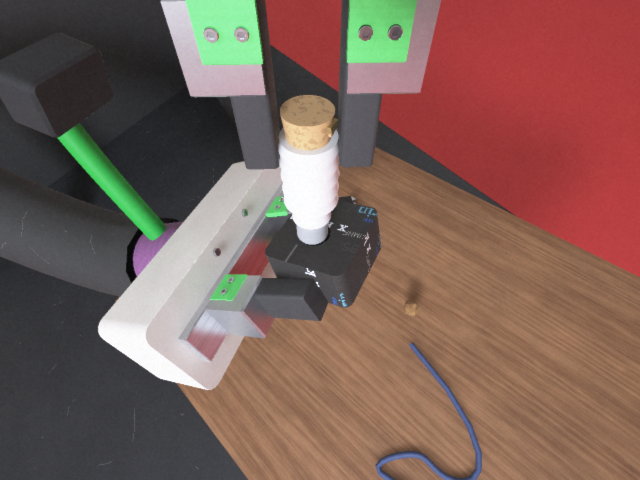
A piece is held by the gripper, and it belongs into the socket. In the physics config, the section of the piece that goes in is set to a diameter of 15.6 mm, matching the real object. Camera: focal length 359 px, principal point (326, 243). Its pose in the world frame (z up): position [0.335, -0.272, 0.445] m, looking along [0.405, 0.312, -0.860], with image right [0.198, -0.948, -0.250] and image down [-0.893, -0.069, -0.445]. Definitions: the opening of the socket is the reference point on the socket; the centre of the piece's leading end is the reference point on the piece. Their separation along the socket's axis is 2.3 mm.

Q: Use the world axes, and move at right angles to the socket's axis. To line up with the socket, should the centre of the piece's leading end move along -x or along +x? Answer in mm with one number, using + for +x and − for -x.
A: 1.3

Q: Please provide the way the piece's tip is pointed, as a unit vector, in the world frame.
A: [-0.22, 0.21, -0.95]

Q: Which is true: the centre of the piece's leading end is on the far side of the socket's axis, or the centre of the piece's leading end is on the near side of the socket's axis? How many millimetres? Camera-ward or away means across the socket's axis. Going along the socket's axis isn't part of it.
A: Near side, 0.8 mm

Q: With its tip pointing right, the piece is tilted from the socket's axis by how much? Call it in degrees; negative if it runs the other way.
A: -10

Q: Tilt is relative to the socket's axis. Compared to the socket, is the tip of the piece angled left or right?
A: Left.

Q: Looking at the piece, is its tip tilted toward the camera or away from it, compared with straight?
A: away

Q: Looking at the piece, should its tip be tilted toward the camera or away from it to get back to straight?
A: toward

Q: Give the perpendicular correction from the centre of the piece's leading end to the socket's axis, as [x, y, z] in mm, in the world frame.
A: [1.3, -0.8, -0.4]

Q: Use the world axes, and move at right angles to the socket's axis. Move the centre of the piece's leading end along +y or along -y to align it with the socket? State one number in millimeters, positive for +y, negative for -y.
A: -0.8
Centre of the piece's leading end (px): (312, 233)
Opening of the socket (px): (315, 234)
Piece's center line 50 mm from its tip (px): (309, 154)
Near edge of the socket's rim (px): (319, 244)
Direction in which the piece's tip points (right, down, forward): [-0.01, 0.61, 0.80]
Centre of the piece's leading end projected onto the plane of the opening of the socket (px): (313, 236)
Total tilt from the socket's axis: 12°
